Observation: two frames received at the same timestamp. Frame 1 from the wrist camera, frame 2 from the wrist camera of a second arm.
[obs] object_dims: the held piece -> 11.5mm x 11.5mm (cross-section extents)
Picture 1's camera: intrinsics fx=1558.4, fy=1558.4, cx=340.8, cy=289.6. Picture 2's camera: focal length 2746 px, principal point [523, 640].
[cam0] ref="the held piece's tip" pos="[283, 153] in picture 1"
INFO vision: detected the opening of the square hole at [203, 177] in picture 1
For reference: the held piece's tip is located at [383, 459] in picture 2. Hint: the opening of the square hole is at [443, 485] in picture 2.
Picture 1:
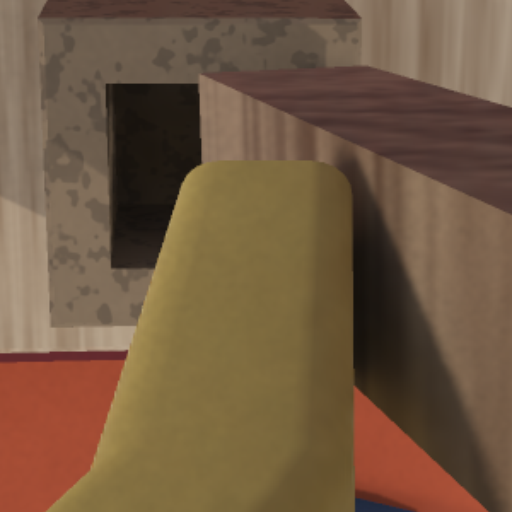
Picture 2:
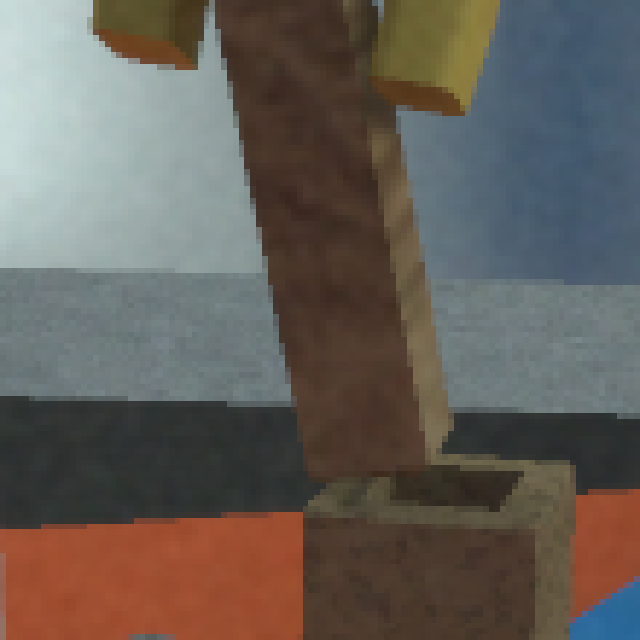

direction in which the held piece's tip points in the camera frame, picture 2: [0.16, 0.91, 0.37]
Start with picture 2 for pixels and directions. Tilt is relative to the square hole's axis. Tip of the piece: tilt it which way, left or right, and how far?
11.0° to the left
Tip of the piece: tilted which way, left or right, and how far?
11.0° to the right
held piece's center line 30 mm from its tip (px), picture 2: [322, 142]
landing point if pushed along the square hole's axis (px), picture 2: [383, 487]
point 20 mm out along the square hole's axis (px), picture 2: [447, 275]
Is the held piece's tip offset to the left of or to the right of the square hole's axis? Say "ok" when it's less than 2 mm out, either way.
left
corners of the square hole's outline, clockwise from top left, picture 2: [391, 461], [524, 472], [498, 511], [359, 499]
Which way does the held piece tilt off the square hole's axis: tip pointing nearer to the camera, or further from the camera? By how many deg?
further, 1.8°
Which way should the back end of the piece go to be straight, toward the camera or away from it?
Away from the camera, by 1.8°.
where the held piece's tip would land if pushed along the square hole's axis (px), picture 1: [279, 145]
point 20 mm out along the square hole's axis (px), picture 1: [213, 258]
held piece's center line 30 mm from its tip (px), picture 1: [437, 239]
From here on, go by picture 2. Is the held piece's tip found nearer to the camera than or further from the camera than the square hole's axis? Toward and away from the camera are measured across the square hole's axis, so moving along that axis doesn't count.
nearer
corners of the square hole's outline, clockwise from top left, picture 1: [105, 83], [298, 83], [296, 266], [110, 269]
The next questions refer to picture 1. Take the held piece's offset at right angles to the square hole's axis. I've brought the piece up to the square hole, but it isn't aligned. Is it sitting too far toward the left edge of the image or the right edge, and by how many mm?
The right edge, 5.3 mm
